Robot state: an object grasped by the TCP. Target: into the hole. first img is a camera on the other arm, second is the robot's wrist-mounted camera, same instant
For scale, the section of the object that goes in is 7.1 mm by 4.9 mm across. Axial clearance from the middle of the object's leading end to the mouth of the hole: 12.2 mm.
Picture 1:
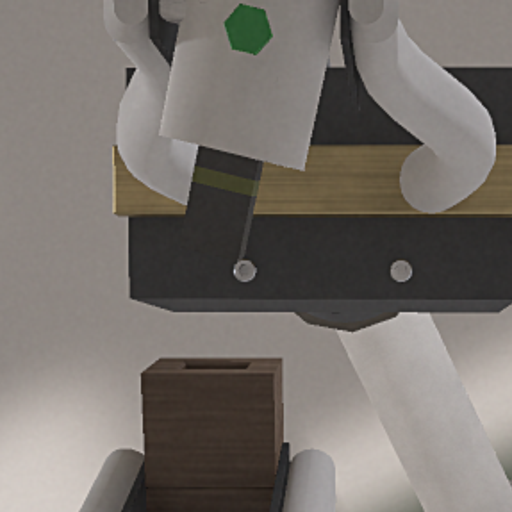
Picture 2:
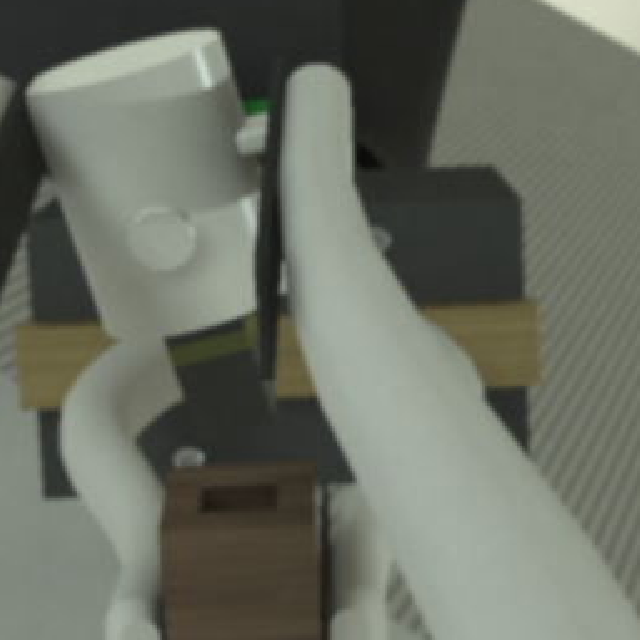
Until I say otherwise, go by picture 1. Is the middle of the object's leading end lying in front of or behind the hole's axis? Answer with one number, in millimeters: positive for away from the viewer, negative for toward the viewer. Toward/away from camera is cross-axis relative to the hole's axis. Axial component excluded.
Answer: 8.1

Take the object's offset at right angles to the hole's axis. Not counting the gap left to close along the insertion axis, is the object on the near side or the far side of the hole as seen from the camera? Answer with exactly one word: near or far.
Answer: far

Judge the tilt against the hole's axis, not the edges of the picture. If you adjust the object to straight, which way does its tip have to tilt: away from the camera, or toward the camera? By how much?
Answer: Toward the camera, 2 degrees

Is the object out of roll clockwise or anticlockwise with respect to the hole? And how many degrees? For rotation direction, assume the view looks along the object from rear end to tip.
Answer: 1° clockwise

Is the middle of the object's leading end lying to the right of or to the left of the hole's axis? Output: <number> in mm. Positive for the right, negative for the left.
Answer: 0.0
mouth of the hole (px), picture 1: (214, 365)
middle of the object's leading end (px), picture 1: (211, 253)
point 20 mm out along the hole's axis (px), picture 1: (209, 185)
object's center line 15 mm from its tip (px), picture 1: (237, 125)
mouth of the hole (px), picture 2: (239, 495)
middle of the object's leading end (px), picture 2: (239, 420)
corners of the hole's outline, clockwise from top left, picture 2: (203, 483), (278, 479), (277, 506), (199, 510)
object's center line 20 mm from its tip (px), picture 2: (172, 220)
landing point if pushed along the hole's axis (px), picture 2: (247, 538)
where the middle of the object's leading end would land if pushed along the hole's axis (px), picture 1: (214, 355)
